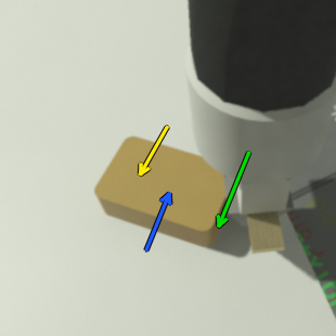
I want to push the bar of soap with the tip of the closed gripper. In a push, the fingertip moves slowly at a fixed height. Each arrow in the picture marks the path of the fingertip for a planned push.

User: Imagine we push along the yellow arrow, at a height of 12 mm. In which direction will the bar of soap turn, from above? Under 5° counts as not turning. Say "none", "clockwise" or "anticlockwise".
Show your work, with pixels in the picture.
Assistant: The push goes from [167, 127] to [140, 174].
In the picture, it goes mostly down.
The center of mass is at [168, 190].
The push's line passes left of the center of mass.
Pushing down, left of the center of mass, turns it counterclockwise.
Answer: anticlockwise
